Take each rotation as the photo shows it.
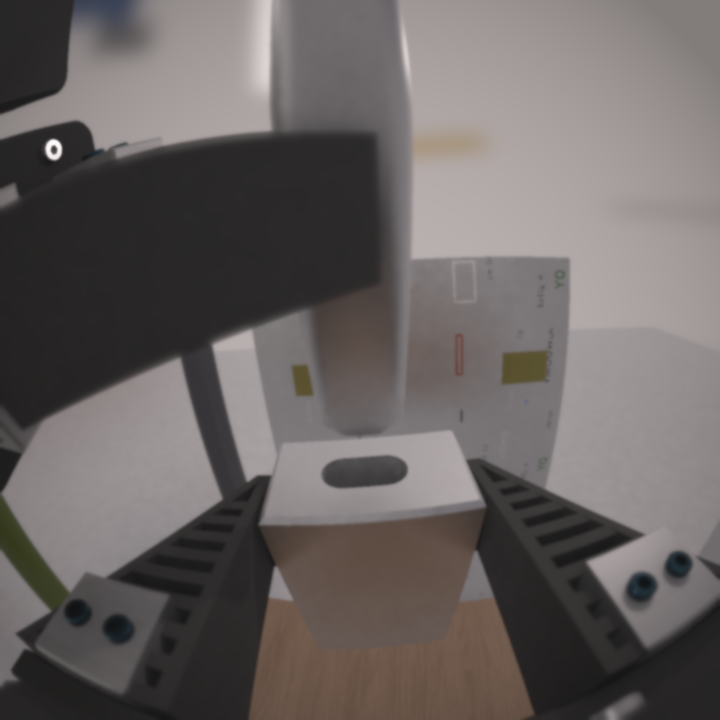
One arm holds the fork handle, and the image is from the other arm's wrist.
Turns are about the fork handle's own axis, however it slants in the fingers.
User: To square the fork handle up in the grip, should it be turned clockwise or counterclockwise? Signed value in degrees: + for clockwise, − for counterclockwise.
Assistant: +2
